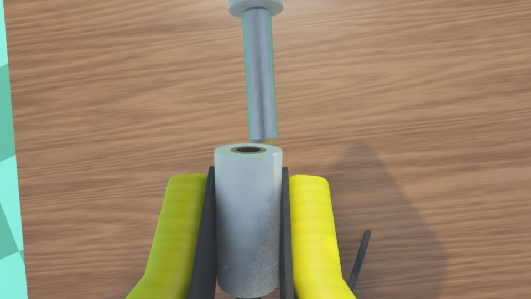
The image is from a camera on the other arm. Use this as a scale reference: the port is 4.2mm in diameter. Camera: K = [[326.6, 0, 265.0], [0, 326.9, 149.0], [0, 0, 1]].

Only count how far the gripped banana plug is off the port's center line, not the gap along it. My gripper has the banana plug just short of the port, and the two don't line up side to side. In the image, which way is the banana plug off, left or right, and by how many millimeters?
Right, 2 mm

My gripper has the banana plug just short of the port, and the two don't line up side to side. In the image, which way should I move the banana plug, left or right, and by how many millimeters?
Left, 2 mm

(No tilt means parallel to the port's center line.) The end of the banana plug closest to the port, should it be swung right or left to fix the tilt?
It should be swung left.

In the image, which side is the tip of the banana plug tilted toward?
Right

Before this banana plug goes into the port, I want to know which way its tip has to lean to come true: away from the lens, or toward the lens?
Away from the lens

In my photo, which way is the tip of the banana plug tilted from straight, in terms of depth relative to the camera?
Toward the camera

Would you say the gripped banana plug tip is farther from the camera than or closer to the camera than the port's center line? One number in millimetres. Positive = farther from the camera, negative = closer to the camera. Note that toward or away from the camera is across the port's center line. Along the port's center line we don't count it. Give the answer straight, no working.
-9

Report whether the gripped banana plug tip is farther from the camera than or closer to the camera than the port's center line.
Closer

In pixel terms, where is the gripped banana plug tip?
[263, 142]

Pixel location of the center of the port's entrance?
[248, 149]

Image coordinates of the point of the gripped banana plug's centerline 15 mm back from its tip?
[257, 32]

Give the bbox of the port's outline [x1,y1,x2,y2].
[235, 147, 261, 152]

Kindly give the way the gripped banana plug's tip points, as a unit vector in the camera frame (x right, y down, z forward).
[0.06, 1.00, 0.07]

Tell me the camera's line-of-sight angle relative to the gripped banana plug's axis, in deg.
87.4 degrees

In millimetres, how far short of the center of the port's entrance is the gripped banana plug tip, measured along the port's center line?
3 mm

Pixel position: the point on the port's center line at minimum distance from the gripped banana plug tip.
[248, 132]

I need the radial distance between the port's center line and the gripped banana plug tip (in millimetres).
9 mm

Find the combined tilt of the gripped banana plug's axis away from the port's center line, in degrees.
9.2 degrees
